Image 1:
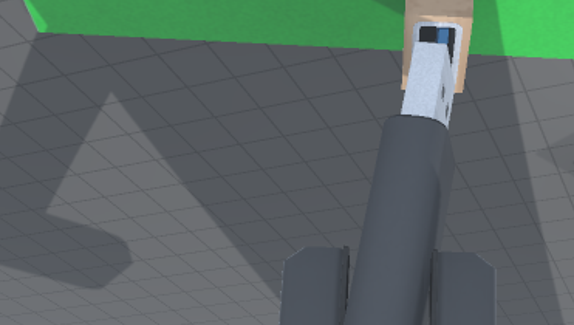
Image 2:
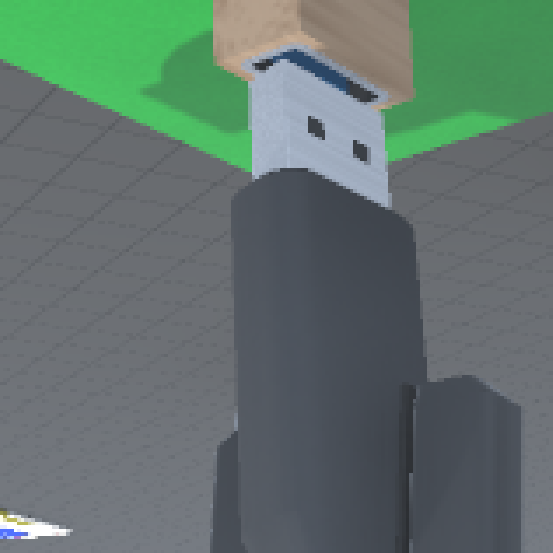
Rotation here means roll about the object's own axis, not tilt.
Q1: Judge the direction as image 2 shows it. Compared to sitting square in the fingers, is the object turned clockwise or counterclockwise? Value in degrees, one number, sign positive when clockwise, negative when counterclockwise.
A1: -10
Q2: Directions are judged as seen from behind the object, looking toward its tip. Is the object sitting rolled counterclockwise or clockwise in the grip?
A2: counterclockwise
